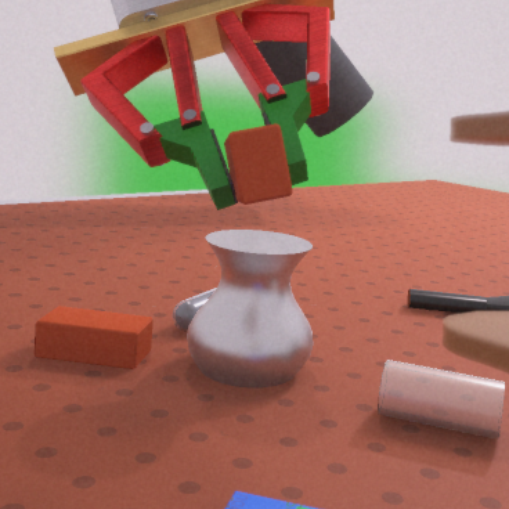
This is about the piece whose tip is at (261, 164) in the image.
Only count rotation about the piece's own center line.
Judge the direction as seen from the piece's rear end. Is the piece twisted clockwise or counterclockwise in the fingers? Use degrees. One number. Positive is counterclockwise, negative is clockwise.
7
